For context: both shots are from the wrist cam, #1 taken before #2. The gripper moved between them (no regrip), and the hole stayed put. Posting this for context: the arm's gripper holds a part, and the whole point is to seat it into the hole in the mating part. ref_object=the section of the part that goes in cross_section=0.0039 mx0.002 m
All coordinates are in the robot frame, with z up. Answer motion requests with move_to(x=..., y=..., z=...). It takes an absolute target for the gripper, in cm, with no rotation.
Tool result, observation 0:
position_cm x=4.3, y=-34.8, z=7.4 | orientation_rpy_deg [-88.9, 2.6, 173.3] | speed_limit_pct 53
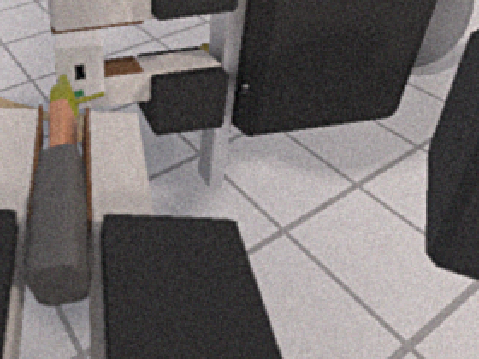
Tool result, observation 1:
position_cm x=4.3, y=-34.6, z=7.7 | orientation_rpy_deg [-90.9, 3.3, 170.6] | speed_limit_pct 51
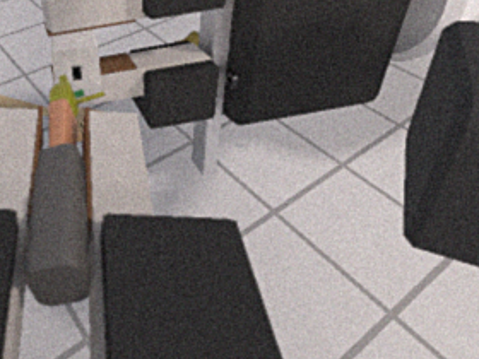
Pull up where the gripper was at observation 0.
x=4.3, y=-34.8, z=7.4

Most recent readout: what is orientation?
[-90.9, 3.3, 170.6]

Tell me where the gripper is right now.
x=4.3, y=-34.6, z=7.7

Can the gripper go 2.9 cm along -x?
move_to(x=1.4, y=-34.6, z=7.7)
